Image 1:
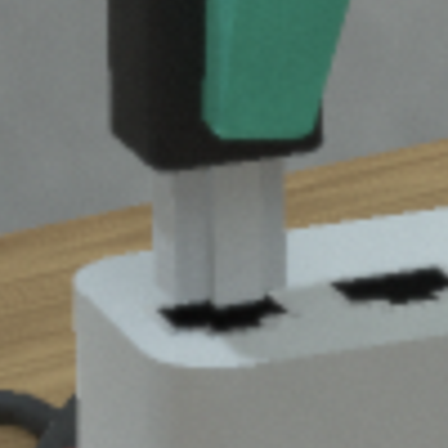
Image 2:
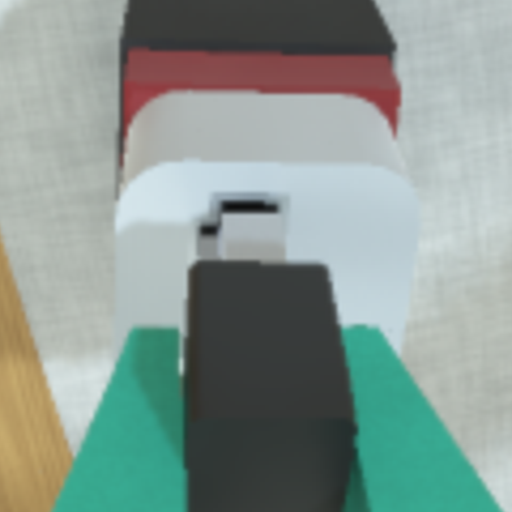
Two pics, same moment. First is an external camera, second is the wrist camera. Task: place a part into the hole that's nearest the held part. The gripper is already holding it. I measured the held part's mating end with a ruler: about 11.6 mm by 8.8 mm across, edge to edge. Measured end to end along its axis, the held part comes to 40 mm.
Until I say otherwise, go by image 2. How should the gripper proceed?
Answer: It's lined up and straight, so guide it straight in.

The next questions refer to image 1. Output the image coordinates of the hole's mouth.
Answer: [221, 311]

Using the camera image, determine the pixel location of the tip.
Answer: [220, 287]

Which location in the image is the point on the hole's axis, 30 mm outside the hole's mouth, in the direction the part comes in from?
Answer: [214, 22]

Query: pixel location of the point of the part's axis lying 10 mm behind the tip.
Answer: [218, 191]

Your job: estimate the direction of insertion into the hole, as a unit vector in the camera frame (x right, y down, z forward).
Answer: [0.01, 0.96, 0.27]

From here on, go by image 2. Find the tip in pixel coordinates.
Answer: [247, 255]

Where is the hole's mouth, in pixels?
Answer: [246, 244]

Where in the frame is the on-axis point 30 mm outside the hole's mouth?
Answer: [259, 407]

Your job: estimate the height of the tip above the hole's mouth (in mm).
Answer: 2.6 mm

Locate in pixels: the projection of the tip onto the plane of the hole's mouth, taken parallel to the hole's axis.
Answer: [246, 244]

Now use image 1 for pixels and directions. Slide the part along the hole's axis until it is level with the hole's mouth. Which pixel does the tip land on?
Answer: [221, 311]
